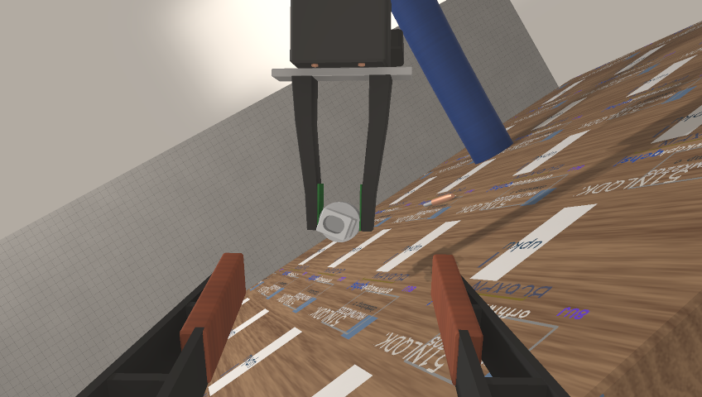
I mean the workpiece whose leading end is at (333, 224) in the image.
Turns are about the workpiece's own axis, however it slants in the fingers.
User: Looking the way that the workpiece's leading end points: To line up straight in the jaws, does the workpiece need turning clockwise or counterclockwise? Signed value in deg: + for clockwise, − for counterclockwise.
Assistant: 19.4
